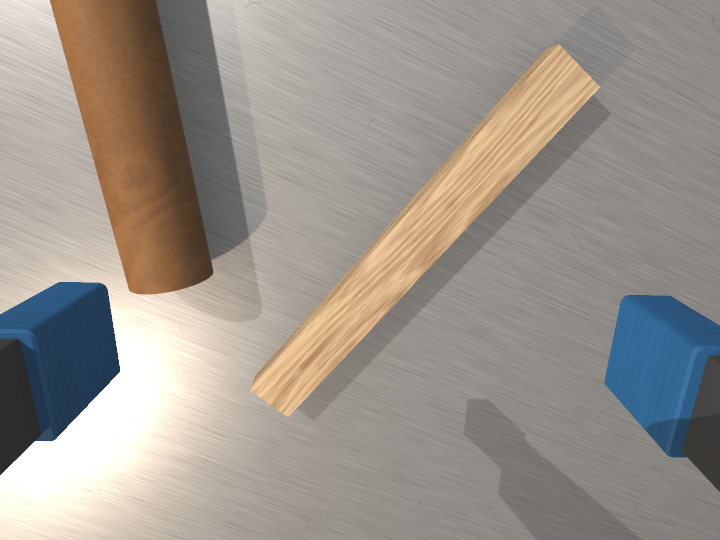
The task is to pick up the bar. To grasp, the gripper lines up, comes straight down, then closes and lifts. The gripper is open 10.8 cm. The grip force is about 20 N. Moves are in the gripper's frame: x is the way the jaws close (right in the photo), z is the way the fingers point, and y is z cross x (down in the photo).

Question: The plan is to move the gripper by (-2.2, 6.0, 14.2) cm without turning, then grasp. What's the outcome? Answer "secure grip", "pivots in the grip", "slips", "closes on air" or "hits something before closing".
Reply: secure grip

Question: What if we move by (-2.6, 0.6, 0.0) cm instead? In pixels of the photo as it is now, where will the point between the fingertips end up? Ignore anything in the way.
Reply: (246, 359)

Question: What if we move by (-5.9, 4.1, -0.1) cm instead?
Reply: (117, 484)

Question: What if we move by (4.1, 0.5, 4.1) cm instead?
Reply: (498, 294)

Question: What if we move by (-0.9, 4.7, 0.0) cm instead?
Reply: (321, 507)

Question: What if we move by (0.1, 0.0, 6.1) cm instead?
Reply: (366, 255)

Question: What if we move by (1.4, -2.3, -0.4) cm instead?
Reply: (433, 236)

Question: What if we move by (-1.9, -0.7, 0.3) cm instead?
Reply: (275, 299)
